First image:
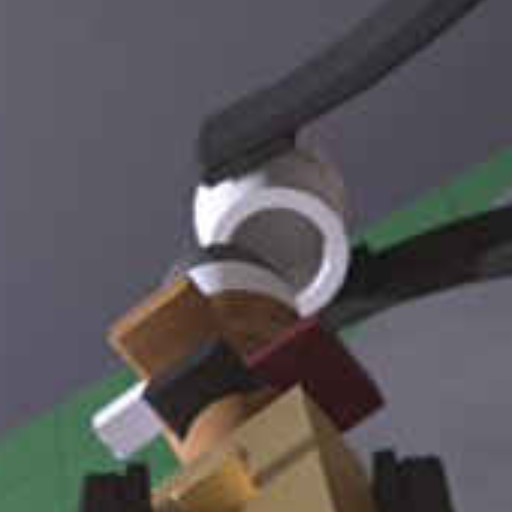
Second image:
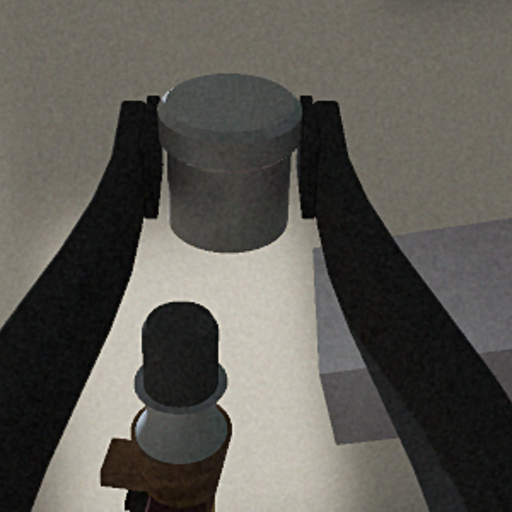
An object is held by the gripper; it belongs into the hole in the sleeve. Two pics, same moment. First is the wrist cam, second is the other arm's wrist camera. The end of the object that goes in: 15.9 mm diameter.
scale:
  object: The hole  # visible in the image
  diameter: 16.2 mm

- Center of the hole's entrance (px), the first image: (276, 256)
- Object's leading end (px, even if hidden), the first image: (219, 292)
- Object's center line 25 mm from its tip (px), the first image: (232, 363)
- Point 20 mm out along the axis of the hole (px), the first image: (281, 306)
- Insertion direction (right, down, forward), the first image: [0.00, -0.47, 0.88]
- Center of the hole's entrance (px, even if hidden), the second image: (228, 217)
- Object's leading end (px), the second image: (180, 320)
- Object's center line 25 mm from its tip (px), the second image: (181, 416)
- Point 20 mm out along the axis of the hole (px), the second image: (226, 303)
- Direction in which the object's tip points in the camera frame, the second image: [0.01, -0.92, -0.39]
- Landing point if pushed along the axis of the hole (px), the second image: (178, 201)
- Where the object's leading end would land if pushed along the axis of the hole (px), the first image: (218, 220)
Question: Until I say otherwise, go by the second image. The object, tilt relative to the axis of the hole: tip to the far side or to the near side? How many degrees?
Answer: 4 degrees to the far side
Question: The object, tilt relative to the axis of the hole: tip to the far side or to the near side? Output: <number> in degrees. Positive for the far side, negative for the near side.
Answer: +4
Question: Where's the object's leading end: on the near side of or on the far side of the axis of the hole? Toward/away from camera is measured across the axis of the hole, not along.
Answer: Far side
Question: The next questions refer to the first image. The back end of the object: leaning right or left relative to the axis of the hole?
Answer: Right
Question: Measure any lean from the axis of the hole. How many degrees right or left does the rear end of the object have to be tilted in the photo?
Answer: 4° left.
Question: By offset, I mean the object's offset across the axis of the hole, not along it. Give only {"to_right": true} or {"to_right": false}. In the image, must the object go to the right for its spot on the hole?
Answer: {"to_right": true}
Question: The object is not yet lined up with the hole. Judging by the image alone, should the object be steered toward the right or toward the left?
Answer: Toward the right
